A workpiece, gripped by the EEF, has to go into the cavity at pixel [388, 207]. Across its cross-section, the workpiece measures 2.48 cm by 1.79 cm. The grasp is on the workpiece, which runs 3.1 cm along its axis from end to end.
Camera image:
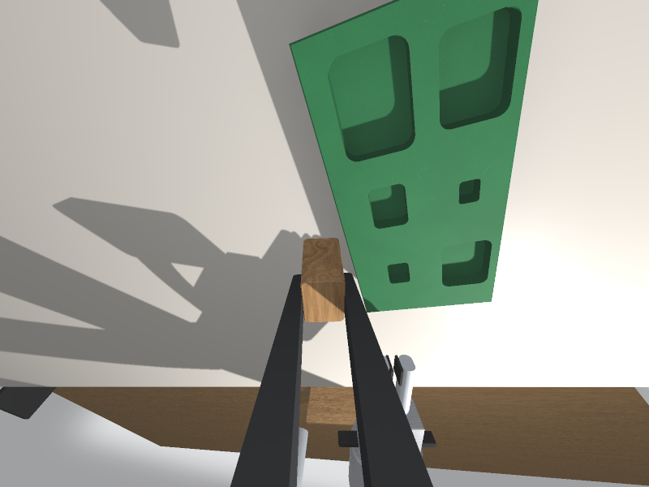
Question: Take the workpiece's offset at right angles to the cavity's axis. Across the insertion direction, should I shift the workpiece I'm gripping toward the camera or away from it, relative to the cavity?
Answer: I should shift it toward the camera.
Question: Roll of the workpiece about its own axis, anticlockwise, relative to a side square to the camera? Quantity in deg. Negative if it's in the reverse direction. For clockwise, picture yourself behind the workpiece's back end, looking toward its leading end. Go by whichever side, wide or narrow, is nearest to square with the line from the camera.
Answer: 0
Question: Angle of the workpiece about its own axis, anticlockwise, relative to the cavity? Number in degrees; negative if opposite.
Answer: -15
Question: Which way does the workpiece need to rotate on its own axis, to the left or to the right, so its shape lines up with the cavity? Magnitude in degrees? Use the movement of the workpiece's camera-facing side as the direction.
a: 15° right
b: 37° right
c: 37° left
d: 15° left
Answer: d
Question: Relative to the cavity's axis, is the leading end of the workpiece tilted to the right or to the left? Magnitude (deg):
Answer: left, 8°
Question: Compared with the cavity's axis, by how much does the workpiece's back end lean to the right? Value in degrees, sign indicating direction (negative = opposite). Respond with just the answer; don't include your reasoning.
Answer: +8
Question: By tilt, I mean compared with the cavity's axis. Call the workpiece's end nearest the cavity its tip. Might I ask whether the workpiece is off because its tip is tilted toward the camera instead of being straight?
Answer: No
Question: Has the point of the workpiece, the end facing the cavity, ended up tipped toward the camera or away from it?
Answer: Away from it
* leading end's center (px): (321, 257)
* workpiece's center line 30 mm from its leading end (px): (323, 300)
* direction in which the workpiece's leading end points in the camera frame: [-0.01, -0.59, 0.81]
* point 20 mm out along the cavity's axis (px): (392, 226)
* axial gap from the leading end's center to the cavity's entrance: 39.5 mm
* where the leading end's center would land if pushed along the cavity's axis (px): (328, 217)
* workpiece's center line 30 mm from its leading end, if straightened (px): (314, 303)
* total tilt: 8°
